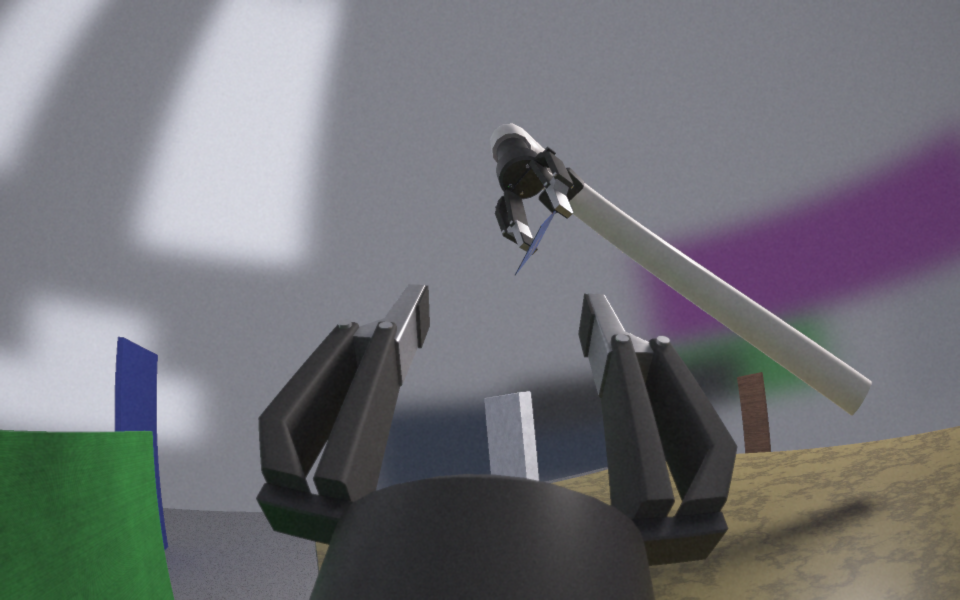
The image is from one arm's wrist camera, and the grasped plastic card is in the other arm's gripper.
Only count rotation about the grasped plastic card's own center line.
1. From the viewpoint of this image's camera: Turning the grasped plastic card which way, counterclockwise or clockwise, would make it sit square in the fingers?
Clockwise
